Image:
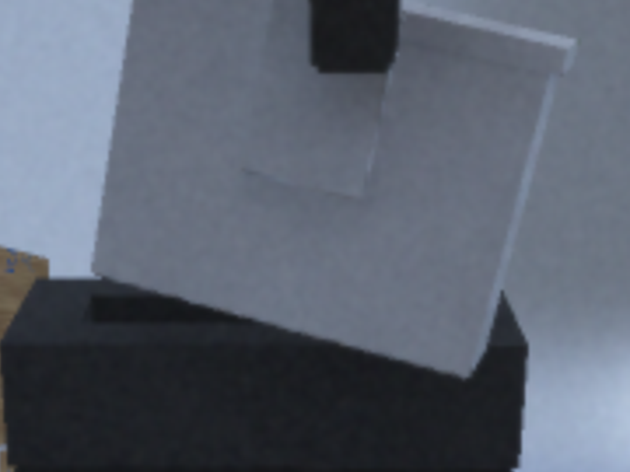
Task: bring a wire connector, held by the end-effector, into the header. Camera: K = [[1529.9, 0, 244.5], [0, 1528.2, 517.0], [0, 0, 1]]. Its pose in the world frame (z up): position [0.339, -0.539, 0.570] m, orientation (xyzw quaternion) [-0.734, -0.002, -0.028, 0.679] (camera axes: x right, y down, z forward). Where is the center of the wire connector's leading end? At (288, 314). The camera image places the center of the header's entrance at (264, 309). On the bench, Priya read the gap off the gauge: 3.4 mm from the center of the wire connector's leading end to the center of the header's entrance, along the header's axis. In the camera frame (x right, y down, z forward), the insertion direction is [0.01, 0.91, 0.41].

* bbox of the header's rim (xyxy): [80, 295, 448, 323]
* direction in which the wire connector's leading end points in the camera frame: [-0.19, 0.89, 0.41]
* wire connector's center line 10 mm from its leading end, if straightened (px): (288, 197)

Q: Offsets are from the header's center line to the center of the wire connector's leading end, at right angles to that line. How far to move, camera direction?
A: 13 mm away from the camera.

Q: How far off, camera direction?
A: 13 mm too close to the camera.

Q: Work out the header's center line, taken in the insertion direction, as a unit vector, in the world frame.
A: [0.06, 0.33, -0.94]

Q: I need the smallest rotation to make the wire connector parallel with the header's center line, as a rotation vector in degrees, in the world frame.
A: [-1, -11, -4]

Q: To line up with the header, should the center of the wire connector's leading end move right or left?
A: left

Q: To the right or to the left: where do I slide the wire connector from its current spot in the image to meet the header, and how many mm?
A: To the left, 2 mm

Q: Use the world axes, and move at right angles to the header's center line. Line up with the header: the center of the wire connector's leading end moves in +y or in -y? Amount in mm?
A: 12 mm +y

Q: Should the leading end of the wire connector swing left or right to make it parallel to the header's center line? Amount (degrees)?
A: 11° right

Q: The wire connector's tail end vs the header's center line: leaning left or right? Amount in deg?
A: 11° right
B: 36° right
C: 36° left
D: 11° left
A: A

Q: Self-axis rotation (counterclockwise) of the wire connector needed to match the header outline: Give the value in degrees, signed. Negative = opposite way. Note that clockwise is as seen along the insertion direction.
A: 16
